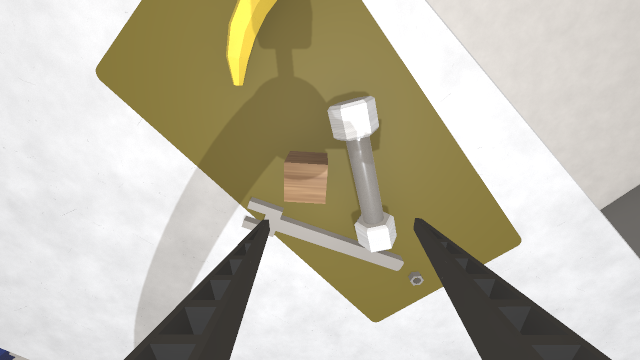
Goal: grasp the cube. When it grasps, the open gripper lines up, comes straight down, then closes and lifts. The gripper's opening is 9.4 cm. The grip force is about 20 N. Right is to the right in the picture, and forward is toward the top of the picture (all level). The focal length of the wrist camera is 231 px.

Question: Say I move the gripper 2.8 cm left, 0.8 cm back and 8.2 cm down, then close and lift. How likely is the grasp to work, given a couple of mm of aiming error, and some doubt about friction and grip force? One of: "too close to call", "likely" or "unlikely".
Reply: too close to call
